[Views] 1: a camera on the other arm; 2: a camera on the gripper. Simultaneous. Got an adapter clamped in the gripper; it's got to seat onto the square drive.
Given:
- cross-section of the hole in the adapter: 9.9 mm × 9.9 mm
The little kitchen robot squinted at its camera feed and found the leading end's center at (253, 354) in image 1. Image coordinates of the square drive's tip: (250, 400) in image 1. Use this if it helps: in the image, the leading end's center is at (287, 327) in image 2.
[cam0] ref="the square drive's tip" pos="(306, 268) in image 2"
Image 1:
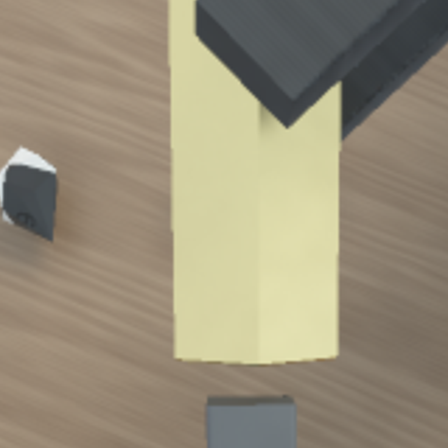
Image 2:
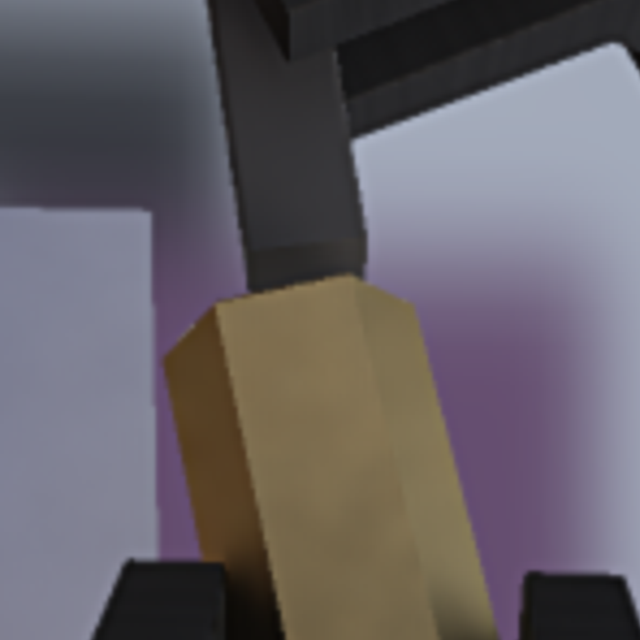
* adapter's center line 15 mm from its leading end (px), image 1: (253, 216)
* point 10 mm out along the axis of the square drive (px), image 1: (249, 308)
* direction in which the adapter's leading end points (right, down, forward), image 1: [0.00, 0.98, 0.20]
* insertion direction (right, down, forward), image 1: [0.01, 0.99, 0.13]
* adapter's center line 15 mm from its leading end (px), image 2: (329, 512)
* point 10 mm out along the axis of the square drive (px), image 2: (325, 388)
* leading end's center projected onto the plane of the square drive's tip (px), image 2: (279, 270)
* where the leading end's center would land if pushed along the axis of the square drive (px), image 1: (253, 398)
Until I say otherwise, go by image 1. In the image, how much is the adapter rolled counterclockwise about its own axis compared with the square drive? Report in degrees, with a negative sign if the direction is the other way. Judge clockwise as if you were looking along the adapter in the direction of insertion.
2
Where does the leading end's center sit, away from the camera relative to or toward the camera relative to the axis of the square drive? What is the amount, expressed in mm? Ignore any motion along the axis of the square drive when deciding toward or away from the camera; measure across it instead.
2.2 mm away
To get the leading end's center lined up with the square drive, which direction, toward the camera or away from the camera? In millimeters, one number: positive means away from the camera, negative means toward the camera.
-2.2
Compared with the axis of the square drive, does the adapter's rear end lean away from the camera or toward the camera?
toward
